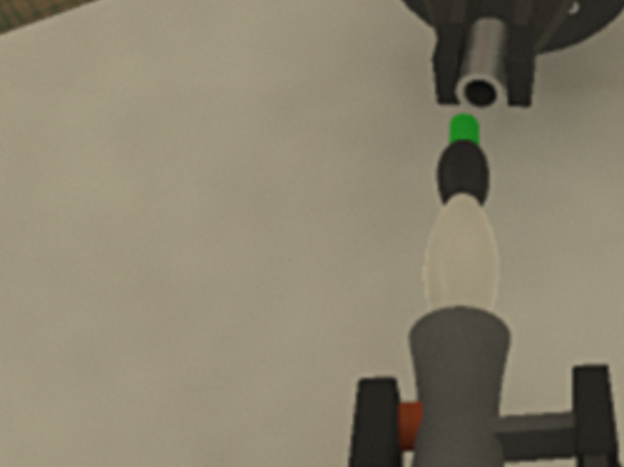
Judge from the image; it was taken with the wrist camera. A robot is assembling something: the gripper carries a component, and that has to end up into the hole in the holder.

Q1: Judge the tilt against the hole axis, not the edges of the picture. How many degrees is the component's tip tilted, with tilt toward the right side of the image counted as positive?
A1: -6°
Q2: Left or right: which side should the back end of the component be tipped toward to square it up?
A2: Left
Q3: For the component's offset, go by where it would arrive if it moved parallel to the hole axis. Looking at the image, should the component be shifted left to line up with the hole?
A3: No
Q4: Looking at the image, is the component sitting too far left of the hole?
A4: Yes
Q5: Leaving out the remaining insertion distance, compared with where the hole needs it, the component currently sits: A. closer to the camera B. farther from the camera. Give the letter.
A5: A
